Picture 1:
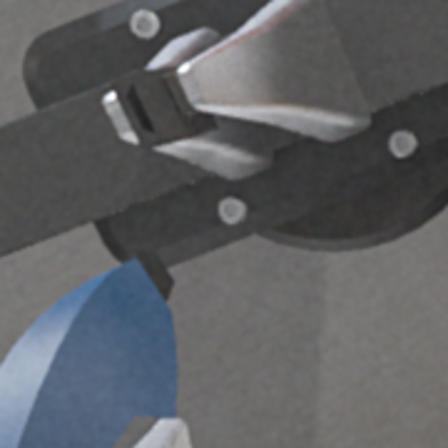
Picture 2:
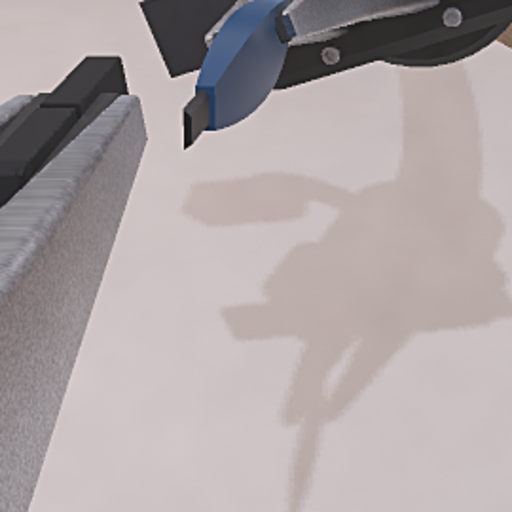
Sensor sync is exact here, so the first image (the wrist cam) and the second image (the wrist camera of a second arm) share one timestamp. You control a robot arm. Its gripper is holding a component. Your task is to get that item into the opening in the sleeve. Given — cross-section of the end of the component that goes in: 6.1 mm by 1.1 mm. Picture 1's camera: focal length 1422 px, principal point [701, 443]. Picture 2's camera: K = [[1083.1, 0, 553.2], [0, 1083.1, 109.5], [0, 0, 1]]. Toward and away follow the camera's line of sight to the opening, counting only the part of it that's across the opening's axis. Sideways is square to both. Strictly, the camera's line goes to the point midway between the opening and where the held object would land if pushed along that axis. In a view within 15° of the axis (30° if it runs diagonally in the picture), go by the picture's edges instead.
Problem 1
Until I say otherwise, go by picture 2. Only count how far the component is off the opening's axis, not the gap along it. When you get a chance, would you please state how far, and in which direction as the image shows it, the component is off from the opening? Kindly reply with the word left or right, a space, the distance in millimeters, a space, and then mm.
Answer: right 10 mm

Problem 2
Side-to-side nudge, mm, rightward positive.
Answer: -10 mm

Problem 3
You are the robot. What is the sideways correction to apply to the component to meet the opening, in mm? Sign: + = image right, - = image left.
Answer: -10 mm

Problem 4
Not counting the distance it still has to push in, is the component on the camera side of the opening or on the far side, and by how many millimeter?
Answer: On the far side, 14 mm.

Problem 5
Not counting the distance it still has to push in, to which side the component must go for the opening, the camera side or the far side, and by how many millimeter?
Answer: To the camera side, 14 mm.

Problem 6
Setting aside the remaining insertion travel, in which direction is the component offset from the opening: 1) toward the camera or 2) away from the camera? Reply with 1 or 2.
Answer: 2

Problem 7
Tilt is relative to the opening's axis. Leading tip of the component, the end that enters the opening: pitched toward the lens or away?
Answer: Toward the lens

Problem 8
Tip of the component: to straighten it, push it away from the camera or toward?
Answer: Away
